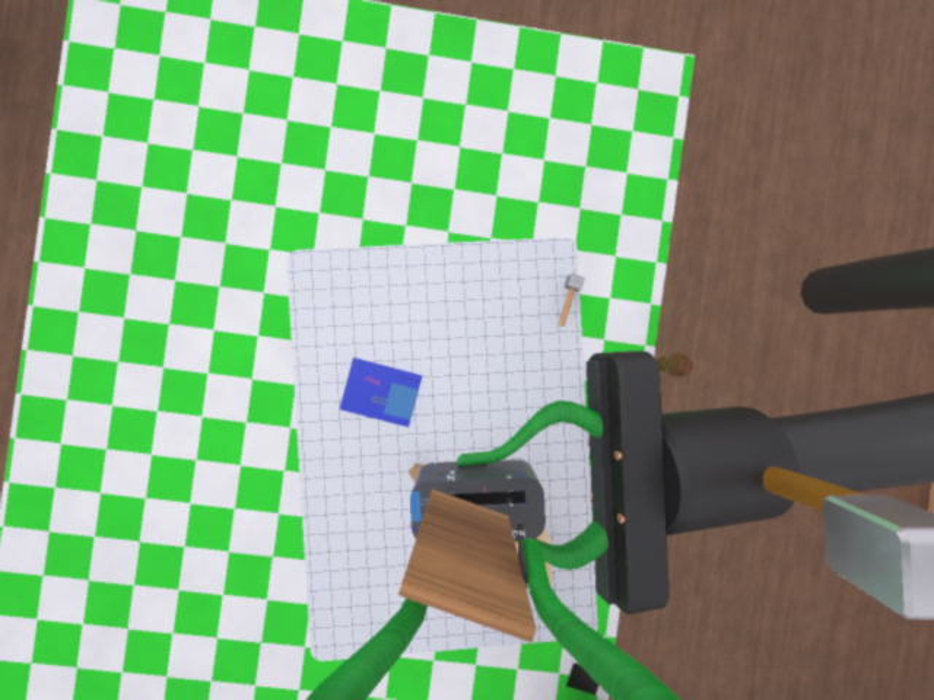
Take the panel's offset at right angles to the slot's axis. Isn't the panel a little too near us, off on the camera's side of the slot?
Yes

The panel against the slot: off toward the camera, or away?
toward the camera

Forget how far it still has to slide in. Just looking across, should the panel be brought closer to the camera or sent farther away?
farther away

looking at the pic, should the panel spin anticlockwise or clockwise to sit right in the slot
anticlockwise

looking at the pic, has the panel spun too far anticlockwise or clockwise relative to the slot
clockwise

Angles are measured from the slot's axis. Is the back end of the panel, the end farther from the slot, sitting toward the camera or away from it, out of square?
Toward the camera

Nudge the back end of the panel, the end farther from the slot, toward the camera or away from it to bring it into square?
Away from it

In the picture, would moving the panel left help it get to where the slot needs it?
No

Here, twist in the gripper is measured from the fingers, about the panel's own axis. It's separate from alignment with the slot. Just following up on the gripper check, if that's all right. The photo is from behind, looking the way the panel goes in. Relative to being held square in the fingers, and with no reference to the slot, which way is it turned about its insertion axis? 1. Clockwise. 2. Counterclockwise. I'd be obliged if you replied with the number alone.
1

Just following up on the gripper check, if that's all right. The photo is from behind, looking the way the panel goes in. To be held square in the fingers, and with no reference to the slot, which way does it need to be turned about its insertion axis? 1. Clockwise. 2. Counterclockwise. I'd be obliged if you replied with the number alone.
2

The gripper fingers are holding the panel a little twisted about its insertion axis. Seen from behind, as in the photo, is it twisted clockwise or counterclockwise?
Clockwise
